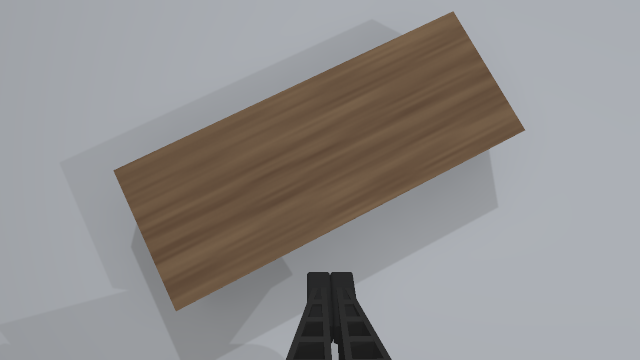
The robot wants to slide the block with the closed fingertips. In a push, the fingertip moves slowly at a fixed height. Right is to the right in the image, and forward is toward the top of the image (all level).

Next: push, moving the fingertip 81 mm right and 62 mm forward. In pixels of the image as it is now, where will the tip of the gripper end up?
(513, 134)

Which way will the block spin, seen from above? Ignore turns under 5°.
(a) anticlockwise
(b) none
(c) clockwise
b
